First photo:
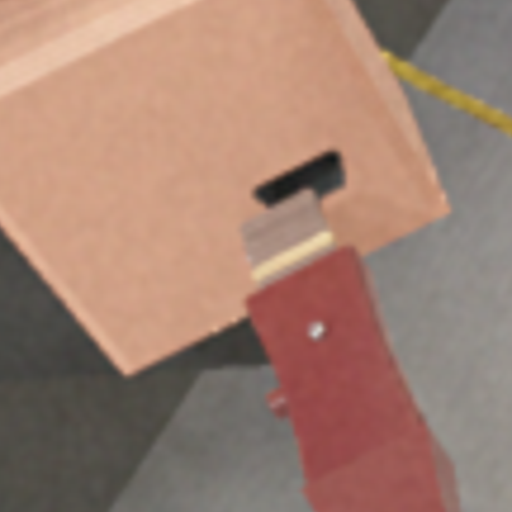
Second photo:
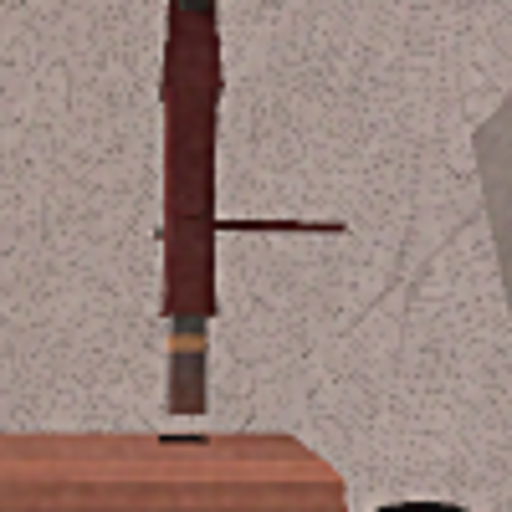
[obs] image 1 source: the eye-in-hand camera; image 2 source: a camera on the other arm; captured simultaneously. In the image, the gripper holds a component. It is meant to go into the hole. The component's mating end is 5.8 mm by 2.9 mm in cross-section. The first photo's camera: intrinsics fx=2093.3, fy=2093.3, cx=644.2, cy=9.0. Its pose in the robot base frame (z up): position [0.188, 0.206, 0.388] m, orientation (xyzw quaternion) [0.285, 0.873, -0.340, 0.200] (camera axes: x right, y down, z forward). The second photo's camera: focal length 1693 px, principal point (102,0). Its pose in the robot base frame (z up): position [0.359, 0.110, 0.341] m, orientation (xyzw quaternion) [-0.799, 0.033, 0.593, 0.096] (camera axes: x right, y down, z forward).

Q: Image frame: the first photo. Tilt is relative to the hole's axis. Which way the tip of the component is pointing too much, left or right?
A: It points too much to the left.
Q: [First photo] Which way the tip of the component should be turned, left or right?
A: It should be turned to the right.
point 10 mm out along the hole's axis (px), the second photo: (183,303)
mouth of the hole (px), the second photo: (184,439)
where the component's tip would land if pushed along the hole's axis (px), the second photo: (186,441)
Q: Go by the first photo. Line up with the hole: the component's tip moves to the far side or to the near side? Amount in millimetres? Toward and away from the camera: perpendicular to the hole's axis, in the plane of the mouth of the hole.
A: near side, 1 mm
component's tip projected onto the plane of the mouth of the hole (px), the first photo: (277,200)
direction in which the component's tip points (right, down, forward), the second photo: [-0.02, 0.98, -0.21]
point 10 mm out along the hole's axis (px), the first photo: (336,283)
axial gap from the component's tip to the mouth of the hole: 2 mm
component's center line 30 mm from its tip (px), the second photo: (191,17)
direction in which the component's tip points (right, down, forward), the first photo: [-0.37, -0.57, 0.73]
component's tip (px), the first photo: (282,218)
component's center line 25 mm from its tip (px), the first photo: (383,491)
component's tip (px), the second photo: (186,414)
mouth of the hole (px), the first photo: (304,185)
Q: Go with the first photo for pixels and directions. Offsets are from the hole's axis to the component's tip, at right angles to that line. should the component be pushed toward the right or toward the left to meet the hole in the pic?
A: toward the right
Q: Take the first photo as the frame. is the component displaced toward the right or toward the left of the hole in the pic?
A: toward the left
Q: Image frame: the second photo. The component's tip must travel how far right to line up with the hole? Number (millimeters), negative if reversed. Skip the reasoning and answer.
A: 0
